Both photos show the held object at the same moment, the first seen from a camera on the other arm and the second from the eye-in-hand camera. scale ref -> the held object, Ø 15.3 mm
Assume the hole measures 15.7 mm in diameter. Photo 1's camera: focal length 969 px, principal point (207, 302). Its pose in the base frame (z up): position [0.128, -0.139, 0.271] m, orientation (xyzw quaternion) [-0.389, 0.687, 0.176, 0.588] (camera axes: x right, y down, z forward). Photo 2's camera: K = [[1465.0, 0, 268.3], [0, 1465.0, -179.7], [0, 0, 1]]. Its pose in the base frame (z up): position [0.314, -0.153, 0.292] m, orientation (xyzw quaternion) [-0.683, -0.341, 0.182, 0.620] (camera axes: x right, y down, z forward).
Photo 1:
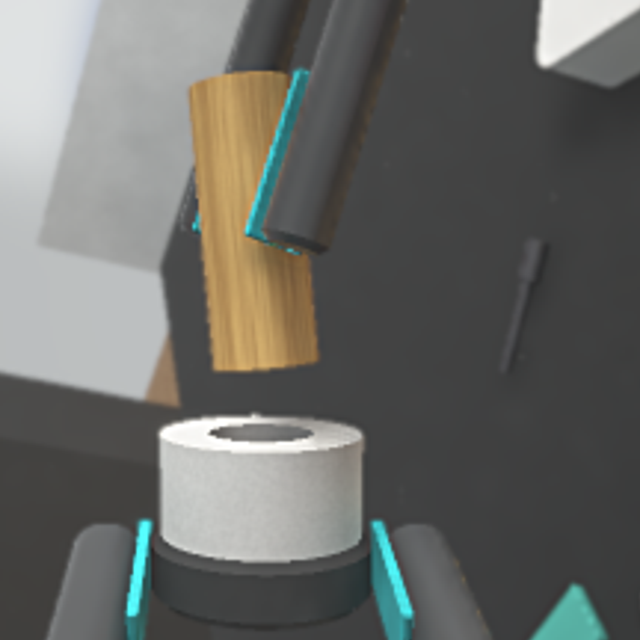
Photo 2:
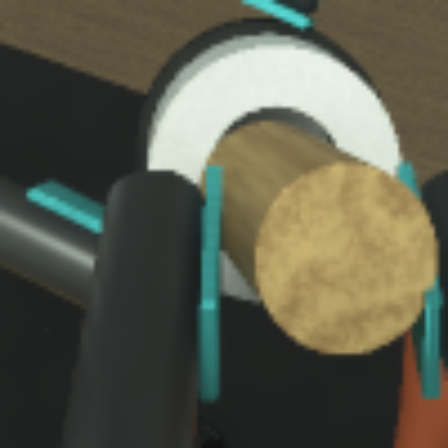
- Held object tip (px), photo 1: (266, 364)
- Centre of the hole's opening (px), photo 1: (260, 432)
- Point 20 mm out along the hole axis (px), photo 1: (260, 297)
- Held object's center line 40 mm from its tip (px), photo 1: (240, 92)
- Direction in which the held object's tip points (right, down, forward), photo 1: [0.10, 1.00, 0.00]
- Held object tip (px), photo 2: (267, 192)
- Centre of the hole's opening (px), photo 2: (275, 174)
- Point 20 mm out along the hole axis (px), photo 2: (292, 211)
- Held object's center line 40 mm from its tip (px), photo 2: (344, 255)
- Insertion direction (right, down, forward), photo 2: [-0.08, 0.05, 1.00]
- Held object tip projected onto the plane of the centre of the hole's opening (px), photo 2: (260, 174)
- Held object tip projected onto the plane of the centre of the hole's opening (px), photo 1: (266, 434)

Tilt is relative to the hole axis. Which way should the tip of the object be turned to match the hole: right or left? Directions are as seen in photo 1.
Left

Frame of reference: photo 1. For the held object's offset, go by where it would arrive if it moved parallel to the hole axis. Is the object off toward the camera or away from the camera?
toward the camera

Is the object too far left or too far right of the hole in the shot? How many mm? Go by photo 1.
Right, 0.8 mm

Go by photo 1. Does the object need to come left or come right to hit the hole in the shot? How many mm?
Left, 0.8 mm

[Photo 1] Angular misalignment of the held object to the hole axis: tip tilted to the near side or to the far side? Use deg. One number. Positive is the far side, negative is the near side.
-2
